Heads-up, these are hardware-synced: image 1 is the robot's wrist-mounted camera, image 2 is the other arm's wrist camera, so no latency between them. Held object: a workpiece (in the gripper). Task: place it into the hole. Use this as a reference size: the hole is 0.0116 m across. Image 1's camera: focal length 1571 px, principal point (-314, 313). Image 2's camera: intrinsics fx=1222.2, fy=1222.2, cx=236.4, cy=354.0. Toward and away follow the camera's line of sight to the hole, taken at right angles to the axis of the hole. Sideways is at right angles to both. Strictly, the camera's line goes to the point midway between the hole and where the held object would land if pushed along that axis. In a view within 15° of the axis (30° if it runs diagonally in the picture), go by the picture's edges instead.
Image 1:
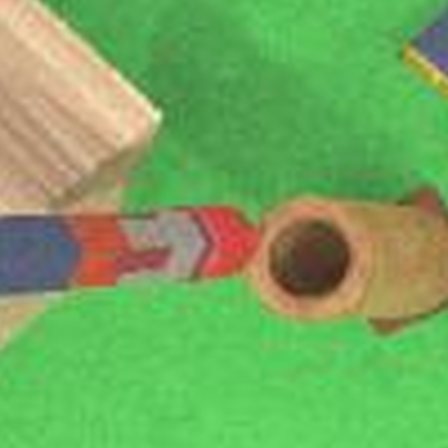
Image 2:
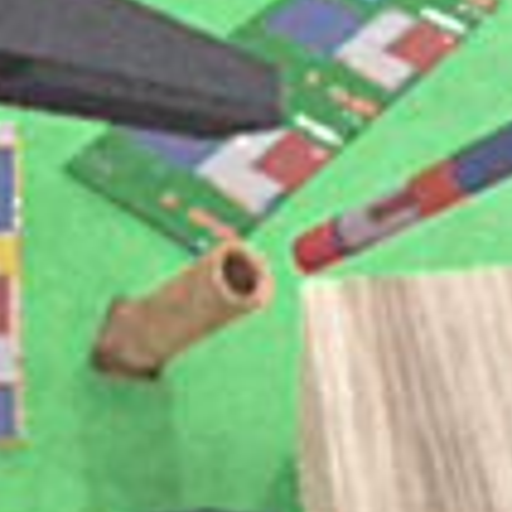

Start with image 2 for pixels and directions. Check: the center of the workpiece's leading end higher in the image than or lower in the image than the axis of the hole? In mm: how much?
Lower, 3.6 mm

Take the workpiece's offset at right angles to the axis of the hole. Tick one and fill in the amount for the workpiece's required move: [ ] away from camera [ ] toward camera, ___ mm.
Away from camera, 2.0 mm

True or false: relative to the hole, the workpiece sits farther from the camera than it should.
False

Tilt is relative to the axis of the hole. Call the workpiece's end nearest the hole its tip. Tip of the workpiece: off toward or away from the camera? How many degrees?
Toward, 3°

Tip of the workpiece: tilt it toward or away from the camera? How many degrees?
Away, 3°
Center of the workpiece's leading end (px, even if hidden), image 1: (224, 241)
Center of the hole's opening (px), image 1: (304, 258)
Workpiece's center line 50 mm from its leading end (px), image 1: (20, 254)
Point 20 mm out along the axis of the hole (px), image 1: (249, 256)
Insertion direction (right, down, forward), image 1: [0.66, -0.01, 0.75]
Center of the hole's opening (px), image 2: (243, 273)
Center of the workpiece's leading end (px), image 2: (301, 256)
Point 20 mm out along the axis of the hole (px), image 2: (299, 239)
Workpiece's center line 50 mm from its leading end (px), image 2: (484, 163)
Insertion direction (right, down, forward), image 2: [-0.63, 0.34, 0.70]
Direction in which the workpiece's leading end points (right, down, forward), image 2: [-0.68, 0.31, 0.66]
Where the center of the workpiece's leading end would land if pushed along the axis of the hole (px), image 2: (246, 290)
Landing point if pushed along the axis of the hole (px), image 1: (280, 244)
